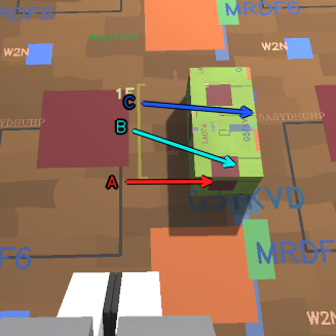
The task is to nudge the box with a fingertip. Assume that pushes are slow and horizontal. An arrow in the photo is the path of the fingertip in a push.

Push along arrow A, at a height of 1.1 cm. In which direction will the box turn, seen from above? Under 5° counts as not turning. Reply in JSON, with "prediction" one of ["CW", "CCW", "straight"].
{"prediction": "CCW"}

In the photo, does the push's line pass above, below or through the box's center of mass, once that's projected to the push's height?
Below it

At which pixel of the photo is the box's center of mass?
(220, 131)

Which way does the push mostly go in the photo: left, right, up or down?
right
